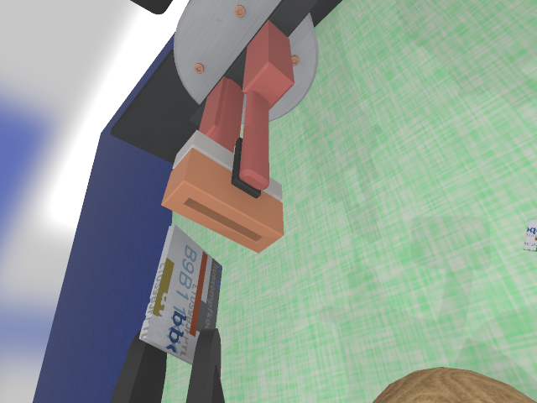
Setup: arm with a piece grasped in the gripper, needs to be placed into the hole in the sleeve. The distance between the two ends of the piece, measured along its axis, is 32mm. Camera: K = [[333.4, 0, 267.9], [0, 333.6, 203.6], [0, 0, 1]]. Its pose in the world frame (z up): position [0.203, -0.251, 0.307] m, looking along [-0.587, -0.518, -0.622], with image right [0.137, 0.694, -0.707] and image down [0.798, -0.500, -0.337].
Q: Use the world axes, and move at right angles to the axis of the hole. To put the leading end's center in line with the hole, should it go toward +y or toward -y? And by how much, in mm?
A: 14.9 mm +y

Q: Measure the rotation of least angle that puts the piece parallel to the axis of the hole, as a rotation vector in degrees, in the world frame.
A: [0, 0, 0]

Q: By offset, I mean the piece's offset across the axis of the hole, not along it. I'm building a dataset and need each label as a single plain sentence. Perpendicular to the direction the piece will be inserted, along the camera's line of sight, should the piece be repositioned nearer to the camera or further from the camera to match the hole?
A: It should be repositioned nearer to the camera.

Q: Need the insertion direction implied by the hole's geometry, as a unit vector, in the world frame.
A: [-0.98, 0.00, -0.19]

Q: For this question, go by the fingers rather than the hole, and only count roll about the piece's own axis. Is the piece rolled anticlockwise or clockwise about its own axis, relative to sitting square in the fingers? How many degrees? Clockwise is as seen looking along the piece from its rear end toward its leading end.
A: 28° anticlockwise

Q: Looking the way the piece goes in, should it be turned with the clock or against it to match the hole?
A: Against it

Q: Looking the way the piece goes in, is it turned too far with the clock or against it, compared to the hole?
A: With it
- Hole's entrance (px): [225, 222]
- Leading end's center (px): [197, 247]
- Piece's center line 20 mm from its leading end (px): [186, 309]

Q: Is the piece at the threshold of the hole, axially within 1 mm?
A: Yes
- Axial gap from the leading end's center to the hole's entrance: 0.2 mm
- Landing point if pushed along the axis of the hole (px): [197, 247]
